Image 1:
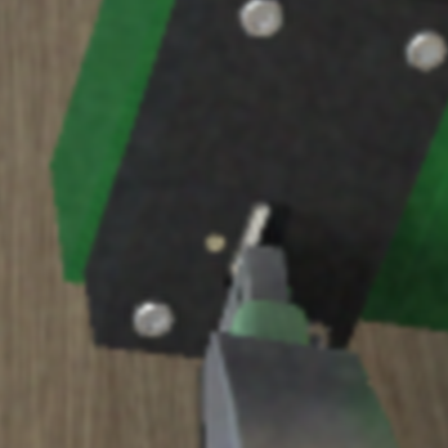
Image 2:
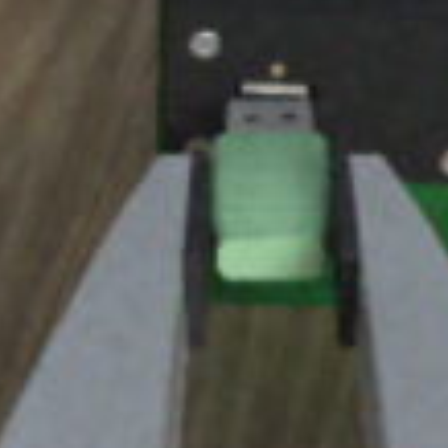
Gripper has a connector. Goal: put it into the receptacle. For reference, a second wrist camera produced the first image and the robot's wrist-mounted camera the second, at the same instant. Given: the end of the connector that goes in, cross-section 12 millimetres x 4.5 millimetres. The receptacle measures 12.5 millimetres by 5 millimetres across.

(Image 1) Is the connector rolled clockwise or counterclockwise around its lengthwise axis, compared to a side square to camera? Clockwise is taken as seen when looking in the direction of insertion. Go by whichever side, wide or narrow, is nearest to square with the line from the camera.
clockwise

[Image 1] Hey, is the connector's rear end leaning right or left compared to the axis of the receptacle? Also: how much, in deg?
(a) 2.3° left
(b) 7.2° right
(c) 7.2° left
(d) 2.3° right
c

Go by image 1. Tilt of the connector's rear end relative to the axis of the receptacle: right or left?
left

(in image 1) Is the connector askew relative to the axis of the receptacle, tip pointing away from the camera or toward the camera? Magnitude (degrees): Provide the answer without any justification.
away, 3.4°

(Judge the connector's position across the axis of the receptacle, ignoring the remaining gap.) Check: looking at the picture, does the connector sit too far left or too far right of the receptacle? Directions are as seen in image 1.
Too far left

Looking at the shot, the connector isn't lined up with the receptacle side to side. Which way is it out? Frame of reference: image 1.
Left
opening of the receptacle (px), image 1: (258, 247)
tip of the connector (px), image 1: (251, 289)
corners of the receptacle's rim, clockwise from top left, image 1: (255, 199), (295, 206), (262, 294), (222, 289)
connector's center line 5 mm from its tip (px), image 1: (253, 317)
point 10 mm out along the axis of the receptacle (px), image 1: (276, 302)
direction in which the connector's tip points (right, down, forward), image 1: [-0.12, -0.38, 0.92]
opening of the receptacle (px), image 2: (274, 97)
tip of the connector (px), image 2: (269, 113)
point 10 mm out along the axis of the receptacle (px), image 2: (275, 137)
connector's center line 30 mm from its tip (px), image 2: (270, 222)
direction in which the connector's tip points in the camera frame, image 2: [-0.02, -0.53, 0.84]
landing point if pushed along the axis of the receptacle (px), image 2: (269, 86)
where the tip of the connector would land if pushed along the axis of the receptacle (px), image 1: (240, 252)
